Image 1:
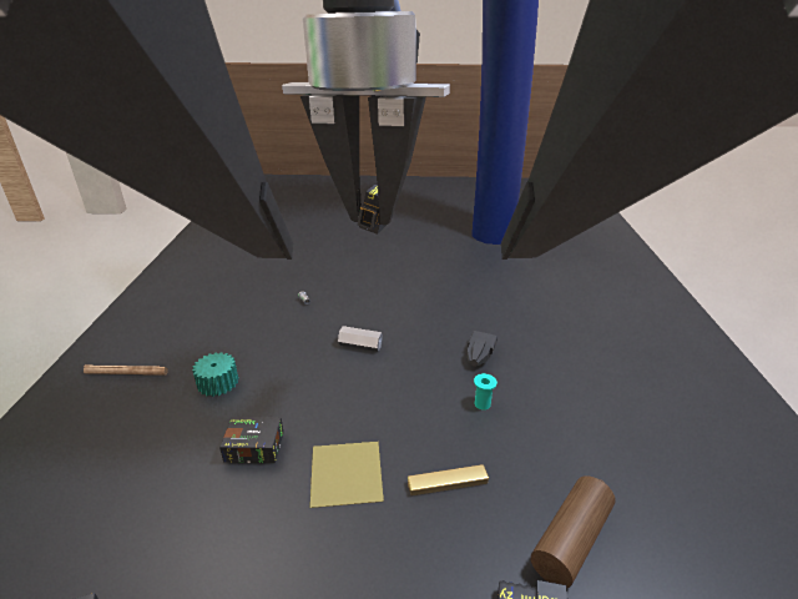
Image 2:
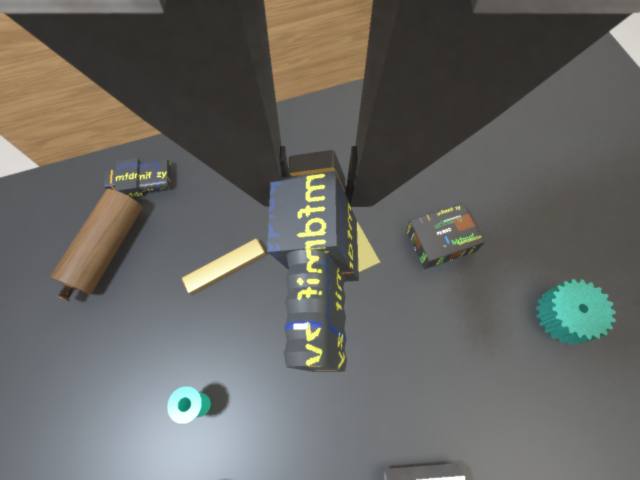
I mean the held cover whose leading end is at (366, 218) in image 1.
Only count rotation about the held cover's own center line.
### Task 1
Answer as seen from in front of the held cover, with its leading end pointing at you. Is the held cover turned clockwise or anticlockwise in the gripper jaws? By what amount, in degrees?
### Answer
15 deg clockwise

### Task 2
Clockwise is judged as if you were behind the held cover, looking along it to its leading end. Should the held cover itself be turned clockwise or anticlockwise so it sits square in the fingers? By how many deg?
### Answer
15 deg clockwise
